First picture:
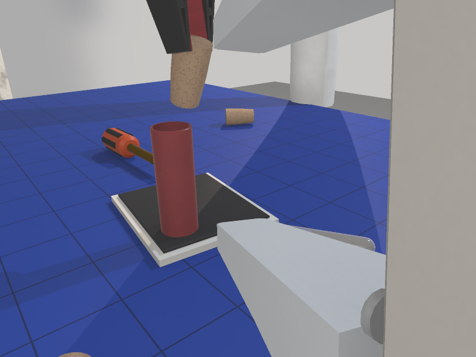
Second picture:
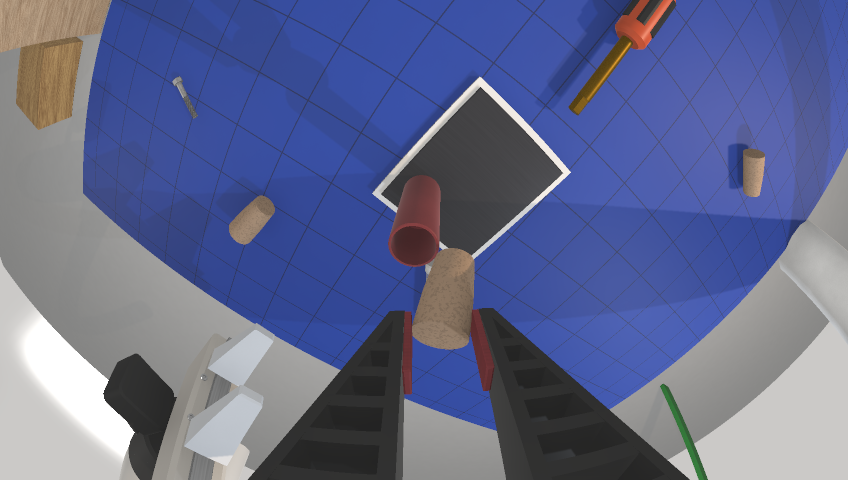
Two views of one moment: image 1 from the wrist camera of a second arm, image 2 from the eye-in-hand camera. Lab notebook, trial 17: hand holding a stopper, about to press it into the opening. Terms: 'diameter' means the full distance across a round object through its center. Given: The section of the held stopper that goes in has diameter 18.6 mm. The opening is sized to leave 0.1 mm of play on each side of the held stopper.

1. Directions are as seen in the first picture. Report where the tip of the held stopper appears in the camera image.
(184, 101)
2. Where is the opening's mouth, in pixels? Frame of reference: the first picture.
(170, 126)
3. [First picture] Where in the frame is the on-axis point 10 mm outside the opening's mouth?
(169, 106)
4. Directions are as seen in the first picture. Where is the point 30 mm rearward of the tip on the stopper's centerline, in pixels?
(192, 46)
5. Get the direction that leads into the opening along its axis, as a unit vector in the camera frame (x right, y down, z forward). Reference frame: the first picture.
[0.02, 0.92, 0.39]
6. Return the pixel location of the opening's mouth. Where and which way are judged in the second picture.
(413, 246)
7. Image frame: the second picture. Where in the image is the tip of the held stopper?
(454, 261)
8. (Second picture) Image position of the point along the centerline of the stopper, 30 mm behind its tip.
(441, 328)
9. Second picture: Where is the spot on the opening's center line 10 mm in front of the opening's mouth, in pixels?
(411, 259)
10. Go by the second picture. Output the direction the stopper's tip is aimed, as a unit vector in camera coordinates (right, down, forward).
[0.21, -0.71, 0.67]
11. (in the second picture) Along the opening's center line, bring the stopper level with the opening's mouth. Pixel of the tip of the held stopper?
(454, 249)
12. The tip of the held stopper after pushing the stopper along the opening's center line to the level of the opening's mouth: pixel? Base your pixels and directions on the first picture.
(185, 118)
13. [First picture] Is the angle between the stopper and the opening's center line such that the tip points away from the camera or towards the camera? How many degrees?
Away, 16°
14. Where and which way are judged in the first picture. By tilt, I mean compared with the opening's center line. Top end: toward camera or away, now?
toward
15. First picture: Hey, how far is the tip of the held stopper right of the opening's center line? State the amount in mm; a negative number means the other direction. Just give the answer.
8.2
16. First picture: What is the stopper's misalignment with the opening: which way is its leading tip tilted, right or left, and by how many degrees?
Left, 11 degrees
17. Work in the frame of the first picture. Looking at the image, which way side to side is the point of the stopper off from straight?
Left
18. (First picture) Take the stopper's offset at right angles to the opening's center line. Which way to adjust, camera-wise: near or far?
Near.
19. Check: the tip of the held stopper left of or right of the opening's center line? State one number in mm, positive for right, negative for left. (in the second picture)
17.0
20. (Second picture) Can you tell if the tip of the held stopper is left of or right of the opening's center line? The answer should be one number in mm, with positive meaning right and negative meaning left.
17.0
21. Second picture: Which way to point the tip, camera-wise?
Away from the camera.
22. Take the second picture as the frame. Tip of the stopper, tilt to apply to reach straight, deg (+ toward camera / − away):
-17°
